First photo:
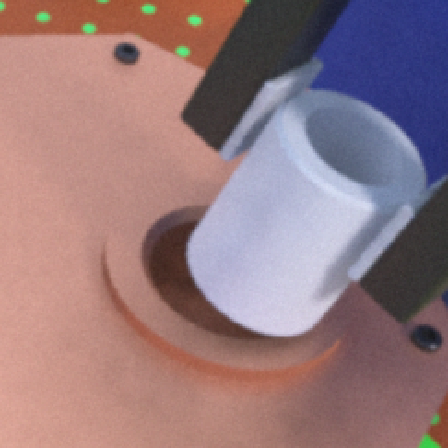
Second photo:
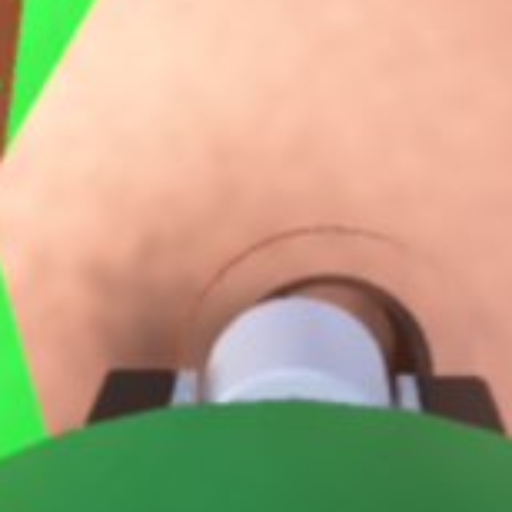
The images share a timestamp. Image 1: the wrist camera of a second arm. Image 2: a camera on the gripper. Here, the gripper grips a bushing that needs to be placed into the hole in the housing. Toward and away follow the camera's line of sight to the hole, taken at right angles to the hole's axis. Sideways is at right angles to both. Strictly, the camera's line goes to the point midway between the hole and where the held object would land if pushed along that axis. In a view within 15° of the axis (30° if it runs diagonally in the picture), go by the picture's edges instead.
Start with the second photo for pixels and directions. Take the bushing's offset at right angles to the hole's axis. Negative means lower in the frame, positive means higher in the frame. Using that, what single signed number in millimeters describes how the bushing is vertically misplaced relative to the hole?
+0.6 mm

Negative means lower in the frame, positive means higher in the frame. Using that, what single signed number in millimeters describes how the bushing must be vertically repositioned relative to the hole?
-0.6 mm

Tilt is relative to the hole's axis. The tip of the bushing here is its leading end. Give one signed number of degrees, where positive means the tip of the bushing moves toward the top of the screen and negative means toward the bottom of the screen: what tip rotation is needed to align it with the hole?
-6

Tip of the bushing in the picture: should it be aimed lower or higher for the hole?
lower

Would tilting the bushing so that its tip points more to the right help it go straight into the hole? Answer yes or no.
no

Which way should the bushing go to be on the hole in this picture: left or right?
right

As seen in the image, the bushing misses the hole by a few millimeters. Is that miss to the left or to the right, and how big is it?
To the left, 4.9 mm
